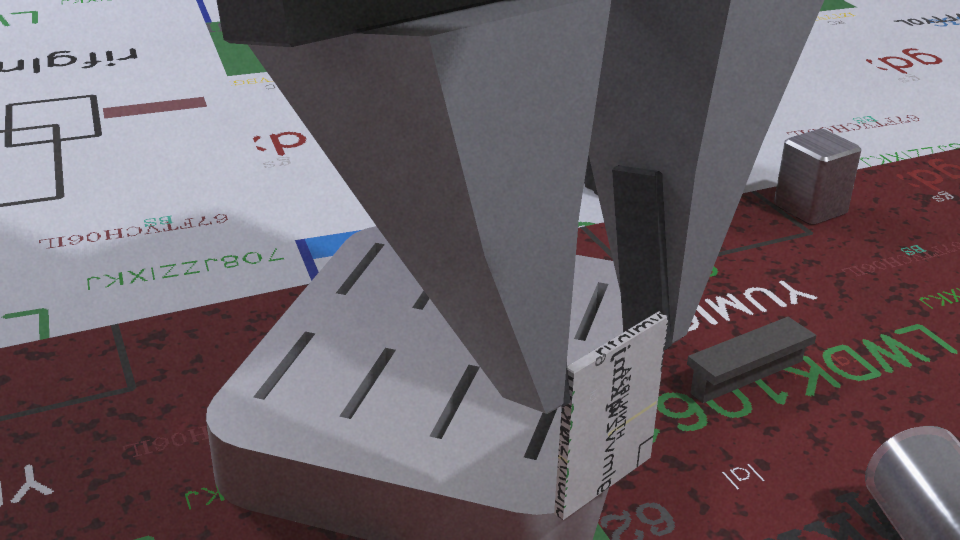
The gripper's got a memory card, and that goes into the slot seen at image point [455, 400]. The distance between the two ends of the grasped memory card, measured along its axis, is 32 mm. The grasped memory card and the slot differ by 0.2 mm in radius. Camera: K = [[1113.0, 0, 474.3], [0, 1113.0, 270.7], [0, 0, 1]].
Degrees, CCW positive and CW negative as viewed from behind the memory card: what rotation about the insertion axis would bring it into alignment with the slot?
29°
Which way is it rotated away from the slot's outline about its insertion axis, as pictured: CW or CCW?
CW
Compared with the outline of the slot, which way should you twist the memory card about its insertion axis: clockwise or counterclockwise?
Twist it counterclockwise.
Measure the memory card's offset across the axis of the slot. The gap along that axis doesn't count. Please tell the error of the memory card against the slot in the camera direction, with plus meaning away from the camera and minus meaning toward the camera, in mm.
-23.7 mm
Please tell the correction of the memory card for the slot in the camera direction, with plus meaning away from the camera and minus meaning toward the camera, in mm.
+23.7 mm
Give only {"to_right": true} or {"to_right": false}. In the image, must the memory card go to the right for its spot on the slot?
{"to_right": false}
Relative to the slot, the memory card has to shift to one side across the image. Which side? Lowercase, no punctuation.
left
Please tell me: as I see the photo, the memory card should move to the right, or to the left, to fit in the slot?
To the left
